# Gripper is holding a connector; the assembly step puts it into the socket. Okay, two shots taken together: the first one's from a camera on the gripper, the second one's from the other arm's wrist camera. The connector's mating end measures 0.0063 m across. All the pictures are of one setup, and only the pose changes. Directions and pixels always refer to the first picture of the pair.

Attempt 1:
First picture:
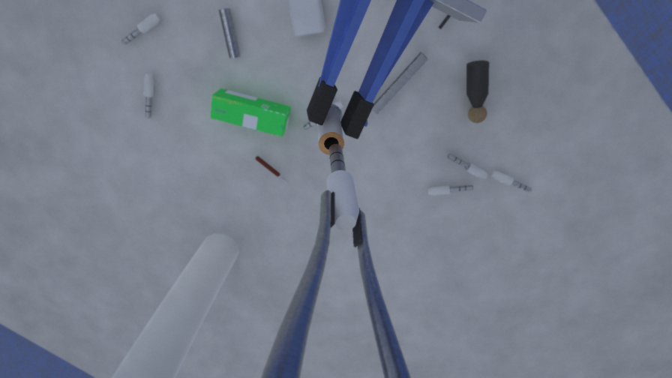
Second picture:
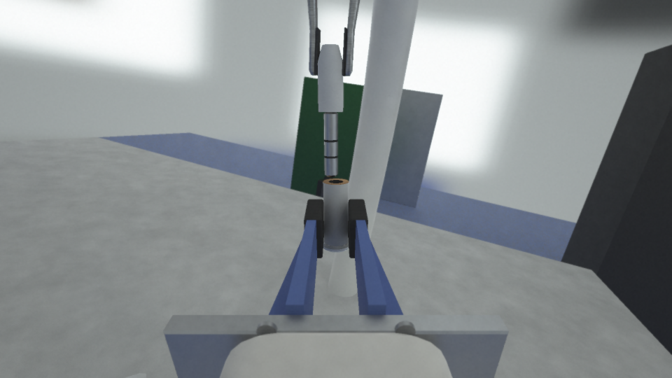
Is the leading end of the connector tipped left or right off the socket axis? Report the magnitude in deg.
1° left

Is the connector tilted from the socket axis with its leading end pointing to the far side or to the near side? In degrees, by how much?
1° to the far side
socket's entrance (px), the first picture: (331, 143)

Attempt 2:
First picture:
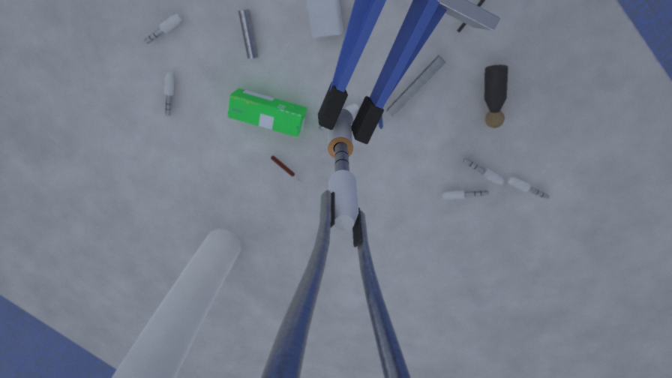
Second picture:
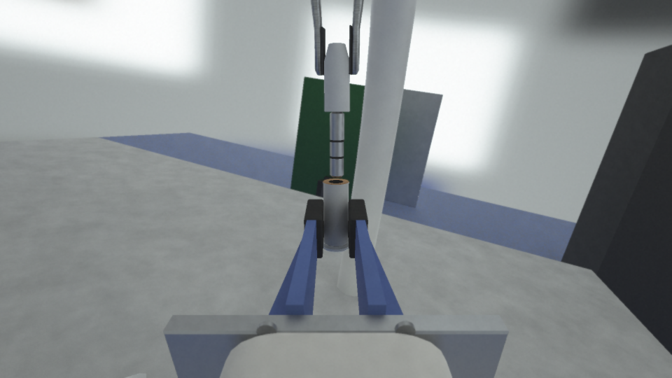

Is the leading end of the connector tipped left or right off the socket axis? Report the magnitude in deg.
0°

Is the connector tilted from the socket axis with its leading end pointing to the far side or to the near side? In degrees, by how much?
0°
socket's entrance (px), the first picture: (340, 148)

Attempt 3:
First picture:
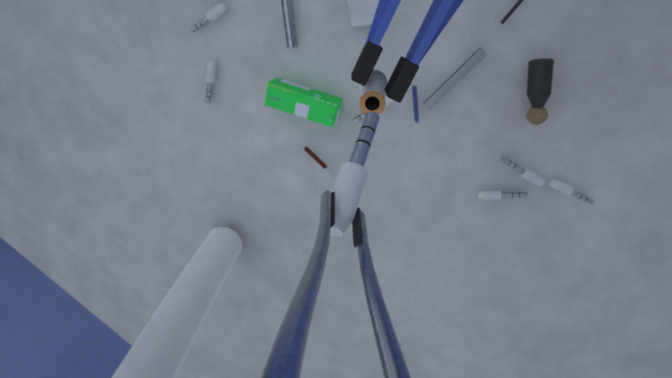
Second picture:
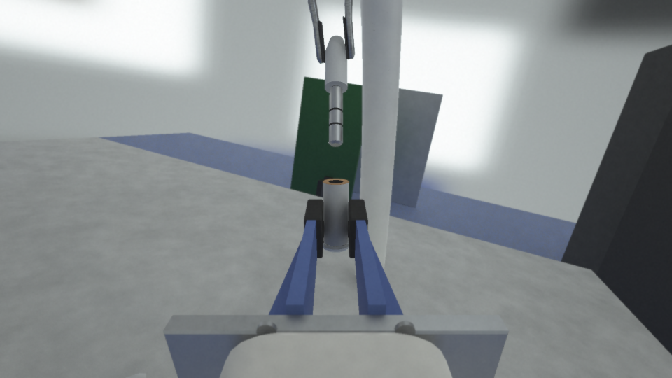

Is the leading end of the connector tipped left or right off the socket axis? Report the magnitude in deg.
13° right

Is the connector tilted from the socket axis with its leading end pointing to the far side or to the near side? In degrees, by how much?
28° to the near side
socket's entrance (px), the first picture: (372, 103)

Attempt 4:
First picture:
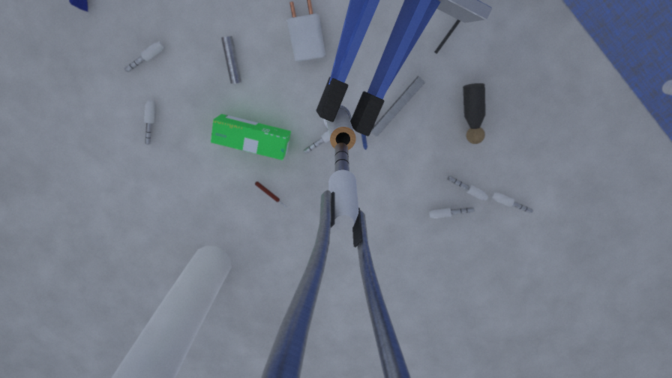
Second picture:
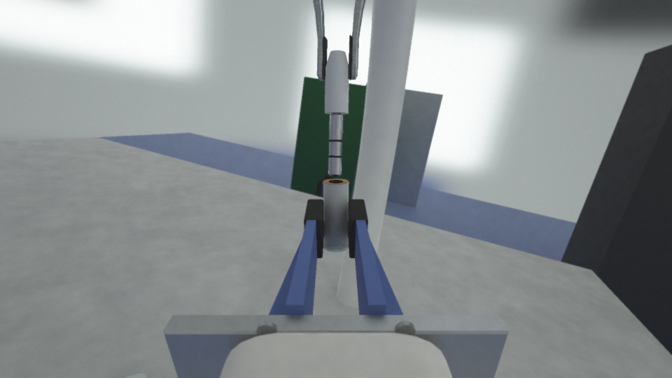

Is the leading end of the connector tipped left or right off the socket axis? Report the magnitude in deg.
6° right

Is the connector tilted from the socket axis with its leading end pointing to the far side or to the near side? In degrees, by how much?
5° to the near side
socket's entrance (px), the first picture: (343, 139)

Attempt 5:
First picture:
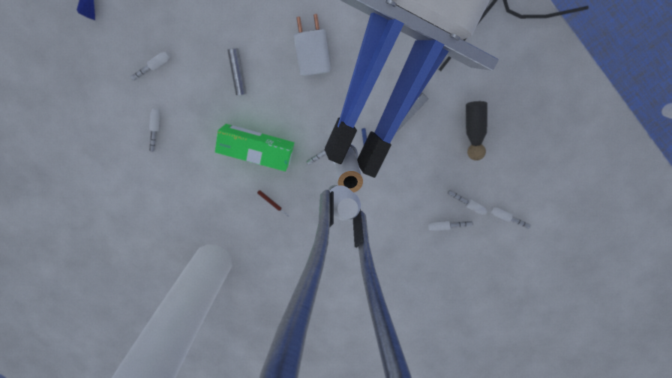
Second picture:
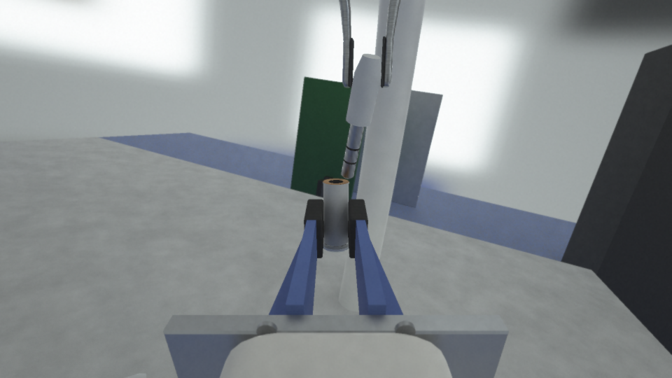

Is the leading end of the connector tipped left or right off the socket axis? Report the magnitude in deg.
5° left

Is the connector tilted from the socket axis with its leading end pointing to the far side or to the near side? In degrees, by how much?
22° to the far side
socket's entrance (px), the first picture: (350, 182)
